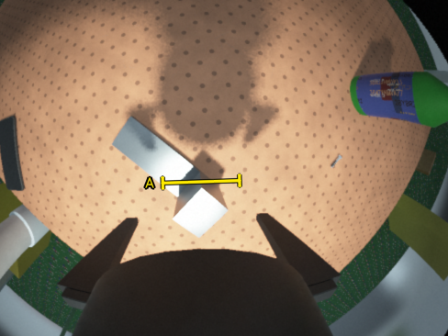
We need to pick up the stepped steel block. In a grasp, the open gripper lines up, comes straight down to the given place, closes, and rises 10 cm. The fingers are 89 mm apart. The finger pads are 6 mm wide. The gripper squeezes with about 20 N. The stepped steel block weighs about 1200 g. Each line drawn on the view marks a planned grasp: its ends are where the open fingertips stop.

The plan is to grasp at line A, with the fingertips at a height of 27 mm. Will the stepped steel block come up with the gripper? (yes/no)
no
